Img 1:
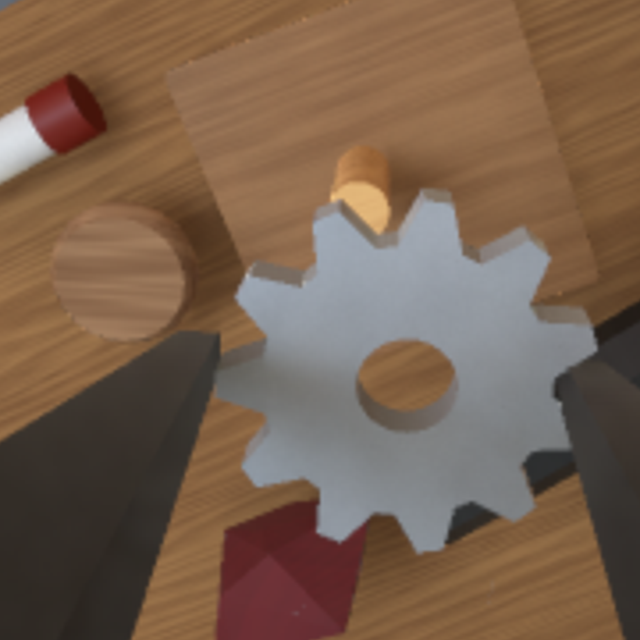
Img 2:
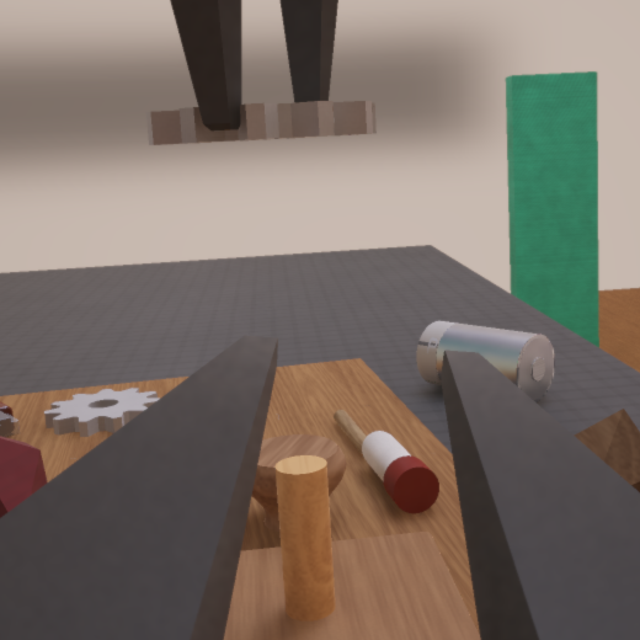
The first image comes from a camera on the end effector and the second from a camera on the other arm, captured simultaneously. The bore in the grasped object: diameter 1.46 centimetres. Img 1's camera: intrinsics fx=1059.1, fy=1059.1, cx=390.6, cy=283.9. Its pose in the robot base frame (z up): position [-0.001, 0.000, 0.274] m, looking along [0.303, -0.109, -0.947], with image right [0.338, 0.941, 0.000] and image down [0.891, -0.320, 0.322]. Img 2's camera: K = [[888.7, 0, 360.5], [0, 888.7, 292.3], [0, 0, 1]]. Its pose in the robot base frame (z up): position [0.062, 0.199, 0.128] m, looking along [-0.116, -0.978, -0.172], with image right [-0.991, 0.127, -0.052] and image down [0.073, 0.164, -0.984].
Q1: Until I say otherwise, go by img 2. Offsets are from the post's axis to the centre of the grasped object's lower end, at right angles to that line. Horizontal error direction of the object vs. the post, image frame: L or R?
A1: L
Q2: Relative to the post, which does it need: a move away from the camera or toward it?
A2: away
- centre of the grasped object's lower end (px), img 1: (406, 366)
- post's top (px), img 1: (358, 212)
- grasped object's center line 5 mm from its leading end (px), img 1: (406, 379)
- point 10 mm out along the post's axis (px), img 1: (357, 224)
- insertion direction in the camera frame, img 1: [0.00, -0.32, 0.95]
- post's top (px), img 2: (301, 464)
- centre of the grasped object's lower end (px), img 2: (263, 139)
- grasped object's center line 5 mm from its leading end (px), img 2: (262, 118)
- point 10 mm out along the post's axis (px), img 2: (298, 428)
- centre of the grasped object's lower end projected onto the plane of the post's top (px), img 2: (287, 478)
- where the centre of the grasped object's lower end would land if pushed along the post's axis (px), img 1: (401, 215)
